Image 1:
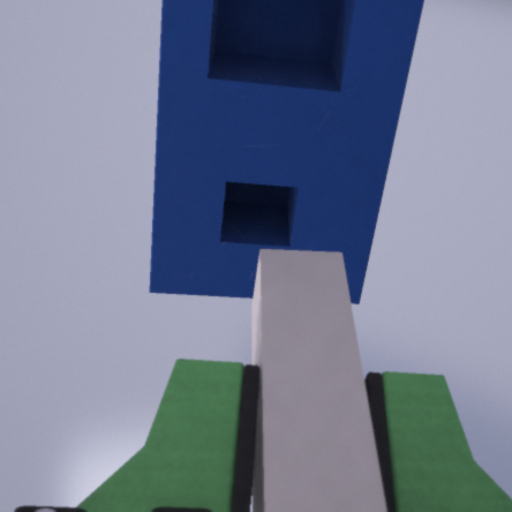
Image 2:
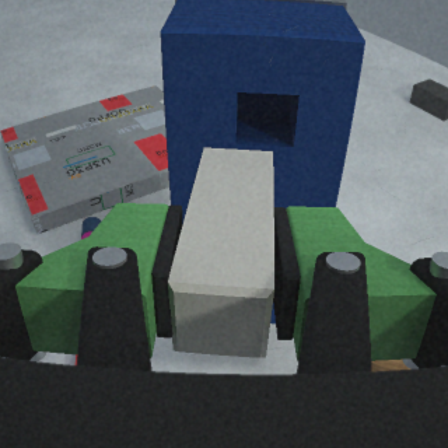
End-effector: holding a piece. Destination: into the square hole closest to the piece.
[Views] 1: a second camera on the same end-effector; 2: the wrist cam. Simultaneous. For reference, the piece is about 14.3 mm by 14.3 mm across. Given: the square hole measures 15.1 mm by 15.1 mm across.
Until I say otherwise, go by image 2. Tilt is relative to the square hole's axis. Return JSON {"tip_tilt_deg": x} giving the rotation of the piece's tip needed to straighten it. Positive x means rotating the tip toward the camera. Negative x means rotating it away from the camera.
{"tip_tilt_deg": 7.4}
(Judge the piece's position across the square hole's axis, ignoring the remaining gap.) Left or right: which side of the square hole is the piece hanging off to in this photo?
left
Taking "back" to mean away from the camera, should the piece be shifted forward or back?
forward
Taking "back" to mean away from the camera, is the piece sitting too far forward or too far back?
too far back
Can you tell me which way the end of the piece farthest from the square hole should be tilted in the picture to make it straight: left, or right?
Right
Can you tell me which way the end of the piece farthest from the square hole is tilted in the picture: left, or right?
Left
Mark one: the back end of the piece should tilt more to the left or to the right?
right
